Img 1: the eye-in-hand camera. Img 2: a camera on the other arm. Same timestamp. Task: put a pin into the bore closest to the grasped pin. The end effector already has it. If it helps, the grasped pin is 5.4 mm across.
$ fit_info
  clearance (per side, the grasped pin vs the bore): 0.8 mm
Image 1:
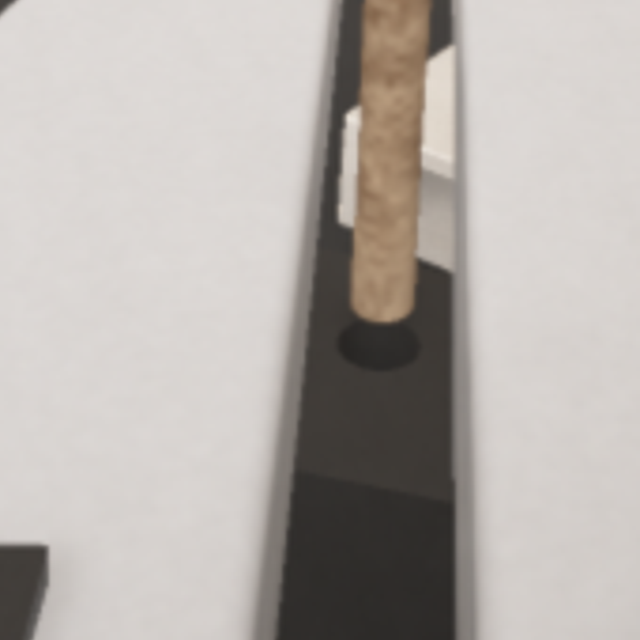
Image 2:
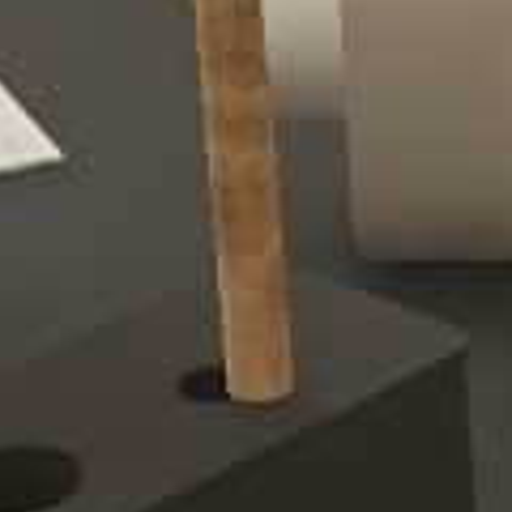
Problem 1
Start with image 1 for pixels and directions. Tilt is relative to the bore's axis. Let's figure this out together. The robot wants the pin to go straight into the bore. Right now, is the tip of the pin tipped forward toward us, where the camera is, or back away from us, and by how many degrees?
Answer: Back away from us, 2 degrees.
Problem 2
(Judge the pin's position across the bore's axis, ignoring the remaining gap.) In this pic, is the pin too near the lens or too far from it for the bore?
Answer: Too far
